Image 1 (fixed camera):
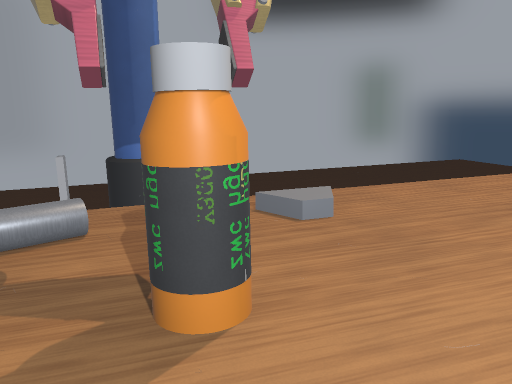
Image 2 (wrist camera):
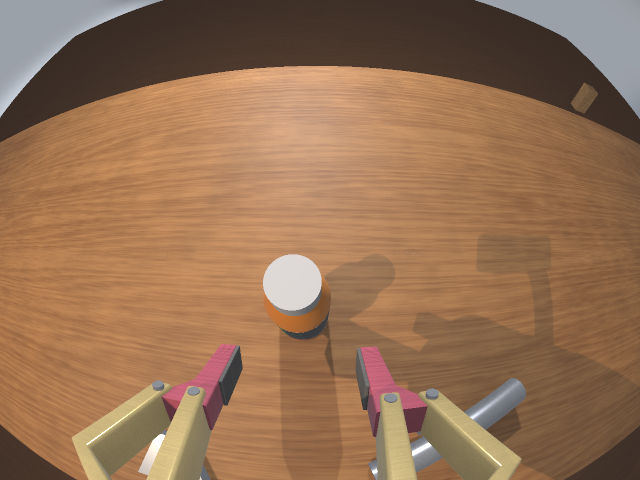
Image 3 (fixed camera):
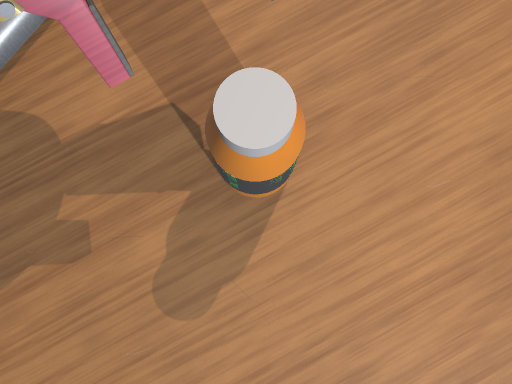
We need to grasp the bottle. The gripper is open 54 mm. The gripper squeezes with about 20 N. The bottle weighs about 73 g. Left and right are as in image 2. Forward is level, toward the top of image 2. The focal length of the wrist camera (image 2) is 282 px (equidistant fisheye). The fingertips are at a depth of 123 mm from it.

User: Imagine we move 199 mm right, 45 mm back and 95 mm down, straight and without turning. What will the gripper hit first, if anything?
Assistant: The steel rod

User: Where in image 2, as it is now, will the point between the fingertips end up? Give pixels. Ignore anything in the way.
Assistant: (522, 387)

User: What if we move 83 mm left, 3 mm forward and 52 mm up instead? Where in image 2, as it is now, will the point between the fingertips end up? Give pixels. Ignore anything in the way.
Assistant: (78, 319)

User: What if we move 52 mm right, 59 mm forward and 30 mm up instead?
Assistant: (413, 217)

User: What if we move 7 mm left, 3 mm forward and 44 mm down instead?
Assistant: (291, 356)

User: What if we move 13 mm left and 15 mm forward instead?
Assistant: (271, 328)

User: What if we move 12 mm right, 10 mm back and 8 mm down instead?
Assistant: (324, 380)

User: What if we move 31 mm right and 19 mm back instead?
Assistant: (364, 399)

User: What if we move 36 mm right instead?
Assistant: (374, 358)
